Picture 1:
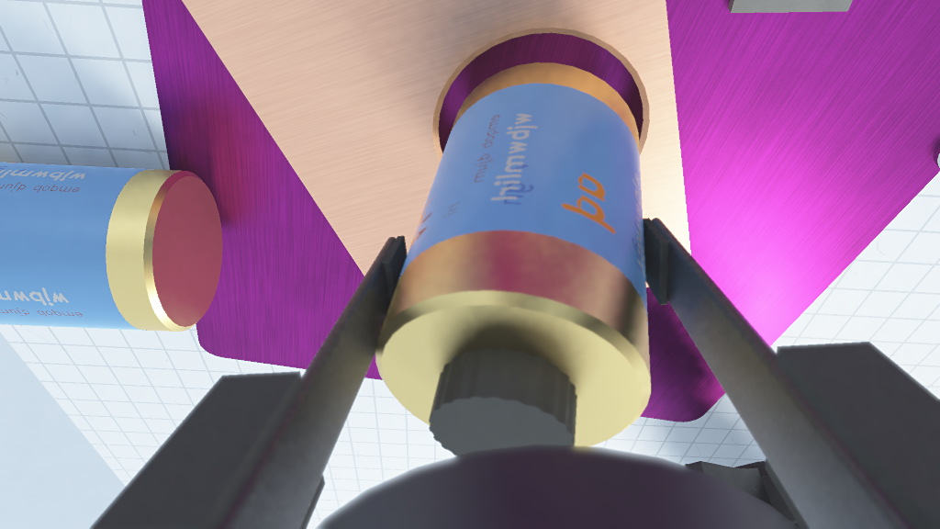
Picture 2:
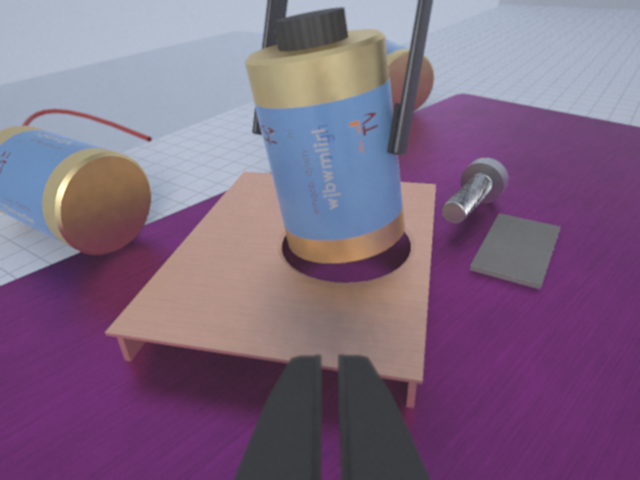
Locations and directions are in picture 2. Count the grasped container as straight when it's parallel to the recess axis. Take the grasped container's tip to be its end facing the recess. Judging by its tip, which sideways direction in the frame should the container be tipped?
Left
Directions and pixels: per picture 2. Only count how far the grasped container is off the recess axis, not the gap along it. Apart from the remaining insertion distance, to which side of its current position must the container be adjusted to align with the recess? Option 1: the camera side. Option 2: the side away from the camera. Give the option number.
2
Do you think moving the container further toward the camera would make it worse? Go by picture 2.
Yes
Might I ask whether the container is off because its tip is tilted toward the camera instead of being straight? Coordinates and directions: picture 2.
Yes
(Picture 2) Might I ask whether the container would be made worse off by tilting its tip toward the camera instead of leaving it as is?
Yes
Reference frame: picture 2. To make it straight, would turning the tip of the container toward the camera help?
No
